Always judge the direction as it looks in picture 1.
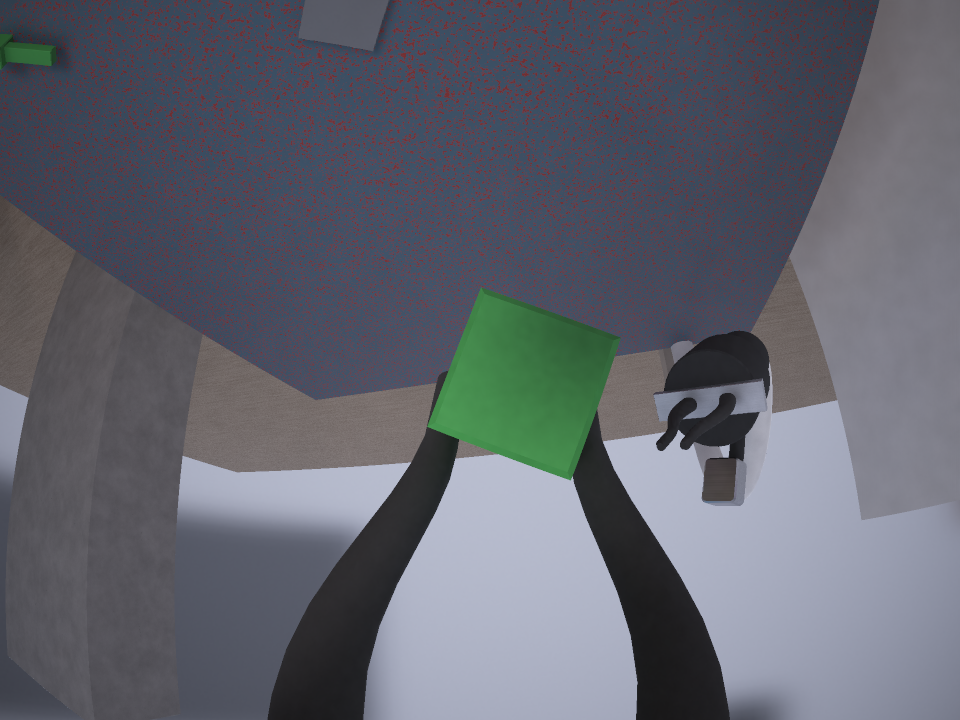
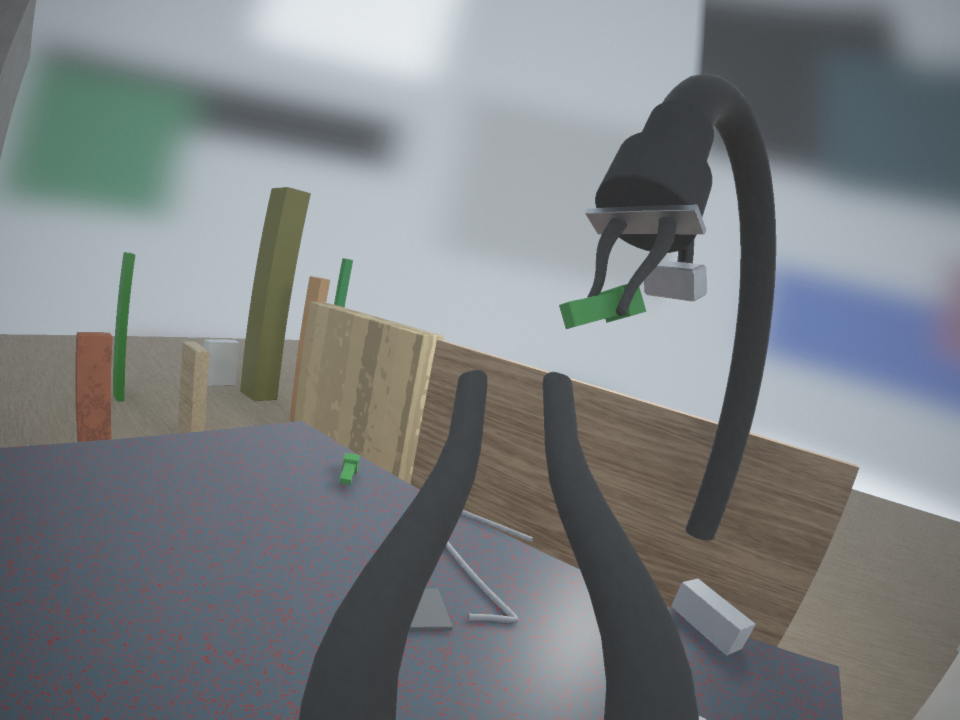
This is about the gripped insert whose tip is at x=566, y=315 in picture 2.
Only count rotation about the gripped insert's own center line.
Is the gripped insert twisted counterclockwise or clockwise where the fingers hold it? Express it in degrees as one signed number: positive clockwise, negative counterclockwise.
19
